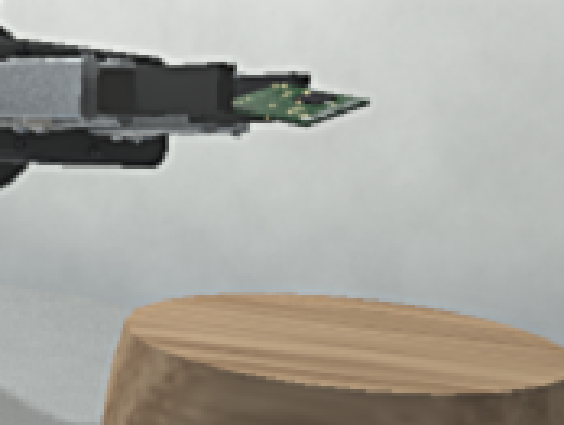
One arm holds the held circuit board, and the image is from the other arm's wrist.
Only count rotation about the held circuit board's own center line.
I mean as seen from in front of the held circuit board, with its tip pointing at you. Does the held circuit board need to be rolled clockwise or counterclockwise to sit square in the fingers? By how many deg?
Clockwise, 19.1 degrees
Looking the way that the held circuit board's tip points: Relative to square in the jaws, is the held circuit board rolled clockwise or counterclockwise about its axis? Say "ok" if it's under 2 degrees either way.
Clockwise
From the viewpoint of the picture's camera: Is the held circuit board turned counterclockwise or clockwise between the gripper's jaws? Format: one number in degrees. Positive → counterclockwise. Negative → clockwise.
19.1
